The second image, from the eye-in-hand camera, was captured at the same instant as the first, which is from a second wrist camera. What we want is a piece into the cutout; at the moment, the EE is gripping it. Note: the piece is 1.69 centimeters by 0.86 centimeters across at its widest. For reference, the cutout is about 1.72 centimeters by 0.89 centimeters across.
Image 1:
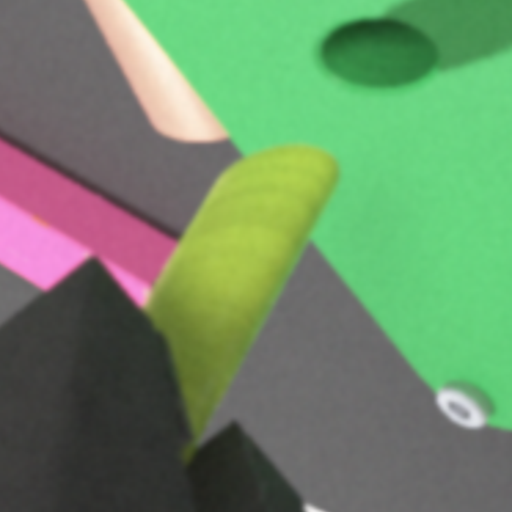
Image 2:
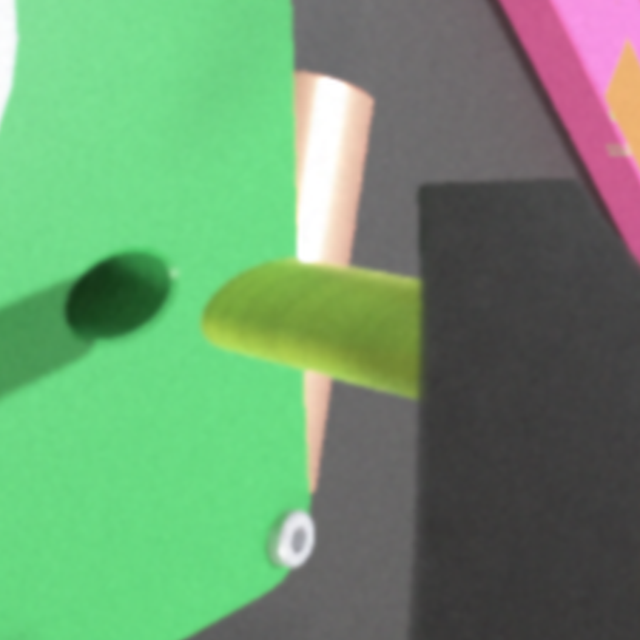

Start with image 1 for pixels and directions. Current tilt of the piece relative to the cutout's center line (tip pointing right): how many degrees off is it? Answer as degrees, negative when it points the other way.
-7

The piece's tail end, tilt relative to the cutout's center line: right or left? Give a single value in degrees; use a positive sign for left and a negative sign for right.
-7

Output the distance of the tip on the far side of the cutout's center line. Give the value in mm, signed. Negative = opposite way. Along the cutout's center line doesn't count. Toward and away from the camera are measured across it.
+0.7

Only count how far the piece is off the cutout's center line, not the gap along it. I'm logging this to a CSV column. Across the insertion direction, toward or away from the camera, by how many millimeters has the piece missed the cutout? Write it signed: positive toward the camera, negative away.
-0.7

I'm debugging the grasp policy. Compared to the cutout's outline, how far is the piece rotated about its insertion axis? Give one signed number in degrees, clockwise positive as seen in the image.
-5°

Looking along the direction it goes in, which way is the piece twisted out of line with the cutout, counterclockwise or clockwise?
It's twisted 5° counterclockwise out of line.

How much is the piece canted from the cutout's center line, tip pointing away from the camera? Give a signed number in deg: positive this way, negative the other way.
+15

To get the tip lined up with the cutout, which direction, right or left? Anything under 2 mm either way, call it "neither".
neither

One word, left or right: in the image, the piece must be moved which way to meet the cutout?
left

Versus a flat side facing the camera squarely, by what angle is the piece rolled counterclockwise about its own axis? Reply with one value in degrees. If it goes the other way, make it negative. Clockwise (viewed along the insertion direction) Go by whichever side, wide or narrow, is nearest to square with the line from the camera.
-25
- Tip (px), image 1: (275, 184)
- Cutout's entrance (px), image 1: (374, 57)
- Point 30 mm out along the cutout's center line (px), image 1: (202, 261)
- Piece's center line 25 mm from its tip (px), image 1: (175, 359)
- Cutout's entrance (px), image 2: (124, 295)
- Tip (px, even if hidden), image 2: (267, 303)
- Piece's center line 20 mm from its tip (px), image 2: (400, 333)
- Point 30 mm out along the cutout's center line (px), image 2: (365, 324)
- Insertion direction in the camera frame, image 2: [-0.85, -0.08, 0.53]
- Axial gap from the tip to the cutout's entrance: 18.2 mm
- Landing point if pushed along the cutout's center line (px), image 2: (125, 287)
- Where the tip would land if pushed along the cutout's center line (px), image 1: (376, 64)

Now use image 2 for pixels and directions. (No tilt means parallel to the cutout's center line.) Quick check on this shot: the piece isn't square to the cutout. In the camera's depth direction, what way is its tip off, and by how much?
Away from the camera, 17°

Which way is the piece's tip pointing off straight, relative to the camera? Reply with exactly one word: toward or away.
away

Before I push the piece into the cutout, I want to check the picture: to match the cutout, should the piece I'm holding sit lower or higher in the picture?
lower

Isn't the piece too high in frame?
Yes
